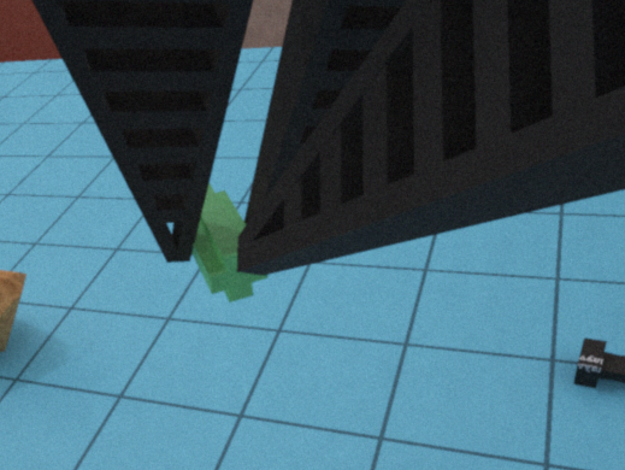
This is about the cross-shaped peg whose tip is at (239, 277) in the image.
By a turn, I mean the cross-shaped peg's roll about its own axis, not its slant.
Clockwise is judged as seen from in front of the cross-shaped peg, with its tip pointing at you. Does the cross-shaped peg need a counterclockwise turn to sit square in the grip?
No

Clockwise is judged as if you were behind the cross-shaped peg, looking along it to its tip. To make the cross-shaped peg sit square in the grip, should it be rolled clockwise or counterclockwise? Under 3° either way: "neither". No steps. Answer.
Counterclockwise
